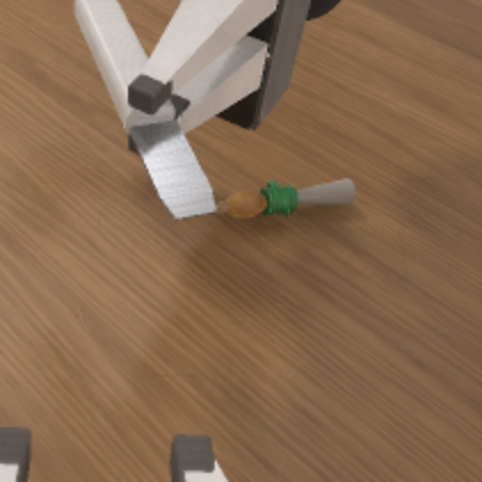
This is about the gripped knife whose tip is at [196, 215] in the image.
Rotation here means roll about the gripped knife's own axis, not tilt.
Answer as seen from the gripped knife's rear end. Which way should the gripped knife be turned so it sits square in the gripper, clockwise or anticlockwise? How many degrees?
Clockwise, 6.0 deg
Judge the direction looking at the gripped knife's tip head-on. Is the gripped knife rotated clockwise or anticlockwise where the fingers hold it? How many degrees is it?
Clockwise, 6.0 deg
